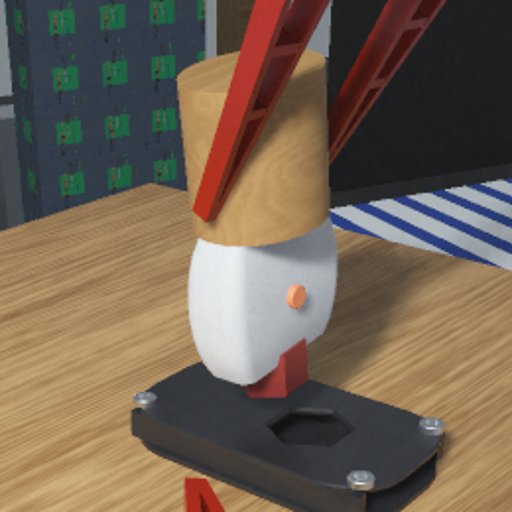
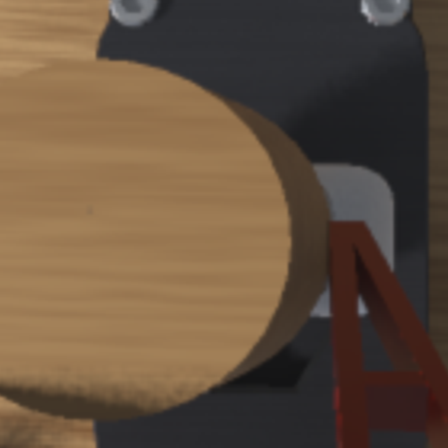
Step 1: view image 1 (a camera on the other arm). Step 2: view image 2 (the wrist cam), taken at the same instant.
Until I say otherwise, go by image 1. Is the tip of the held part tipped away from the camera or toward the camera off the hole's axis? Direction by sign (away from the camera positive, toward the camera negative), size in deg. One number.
4

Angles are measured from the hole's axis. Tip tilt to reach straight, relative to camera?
4° toward the camera.

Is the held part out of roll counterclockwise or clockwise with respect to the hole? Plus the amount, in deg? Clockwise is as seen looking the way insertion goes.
1 deg clockwise

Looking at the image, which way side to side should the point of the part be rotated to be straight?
Left

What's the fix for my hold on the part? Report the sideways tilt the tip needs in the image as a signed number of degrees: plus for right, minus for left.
-5°

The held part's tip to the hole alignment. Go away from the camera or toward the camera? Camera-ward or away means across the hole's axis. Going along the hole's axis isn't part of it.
Toward

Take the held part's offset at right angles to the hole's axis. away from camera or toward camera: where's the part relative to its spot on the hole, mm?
away from camera, 4.3 mm

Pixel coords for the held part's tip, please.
x=271, y=381

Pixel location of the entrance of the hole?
x=309, y=426

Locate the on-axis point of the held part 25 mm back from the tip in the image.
x=265, y=290

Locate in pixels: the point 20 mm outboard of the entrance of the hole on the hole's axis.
x=313, y=352

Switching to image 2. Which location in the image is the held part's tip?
x=237, y=237

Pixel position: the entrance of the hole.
x=255, y=317

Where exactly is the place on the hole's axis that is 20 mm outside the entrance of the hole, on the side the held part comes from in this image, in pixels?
x=248, y=329

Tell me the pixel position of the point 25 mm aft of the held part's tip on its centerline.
x=201, y=238

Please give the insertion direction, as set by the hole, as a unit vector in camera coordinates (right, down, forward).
[0.04, 0.00, 1.00]

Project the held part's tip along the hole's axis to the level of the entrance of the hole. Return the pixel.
x=240, y=235

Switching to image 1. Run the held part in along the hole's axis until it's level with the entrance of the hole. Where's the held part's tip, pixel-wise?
x=270, y=416
